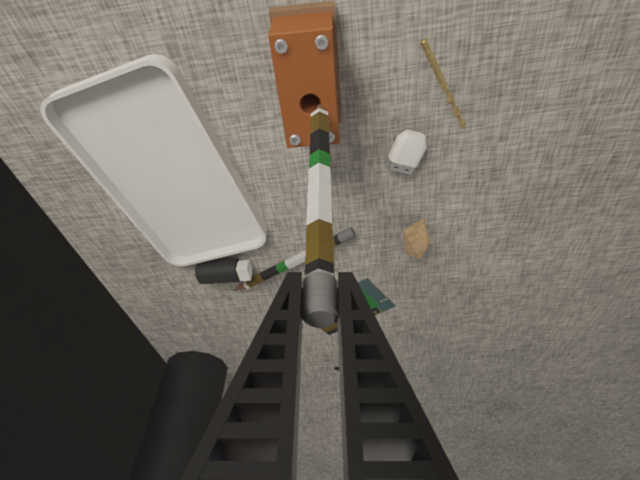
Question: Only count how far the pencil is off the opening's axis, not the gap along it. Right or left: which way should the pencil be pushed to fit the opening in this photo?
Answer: It should be pushed to the left.

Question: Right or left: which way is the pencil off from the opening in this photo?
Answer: It's off to the right.

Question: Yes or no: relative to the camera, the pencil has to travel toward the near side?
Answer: No

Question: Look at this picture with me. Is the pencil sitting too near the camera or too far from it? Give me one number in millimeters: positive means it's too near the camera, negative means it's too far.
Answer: +1.8 mm

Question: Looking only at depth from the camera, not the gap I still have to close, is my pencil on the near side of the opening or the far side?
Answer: It's on the near side.
